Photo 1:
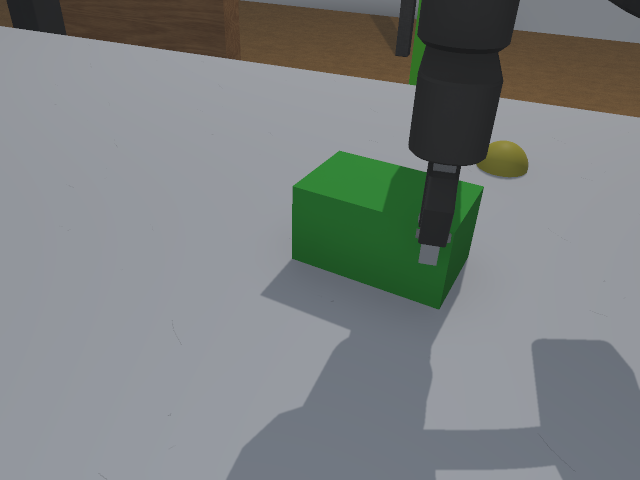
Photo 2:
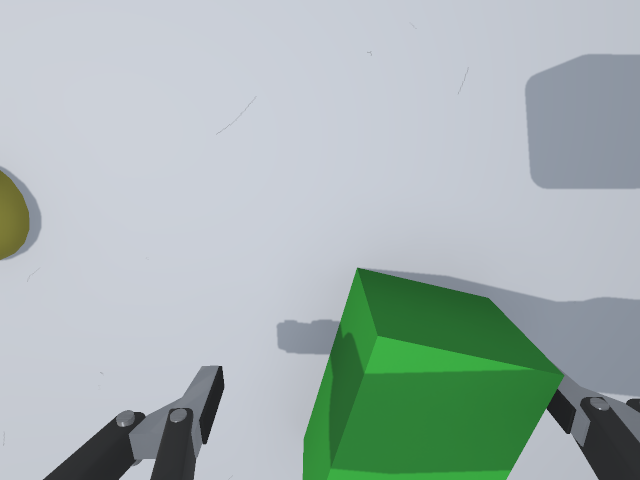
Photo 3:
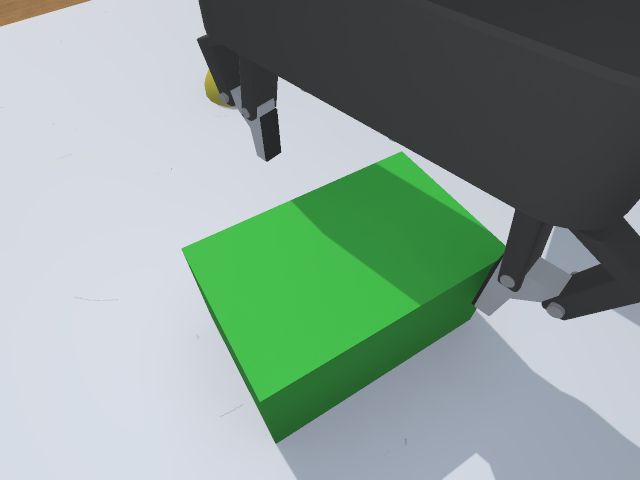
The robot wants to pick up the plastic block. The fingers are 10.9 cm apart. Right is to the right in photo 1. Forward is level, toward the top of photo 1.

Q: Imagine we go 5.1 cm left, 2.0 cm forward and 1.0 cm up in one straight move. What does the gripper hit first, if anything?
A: Nothing
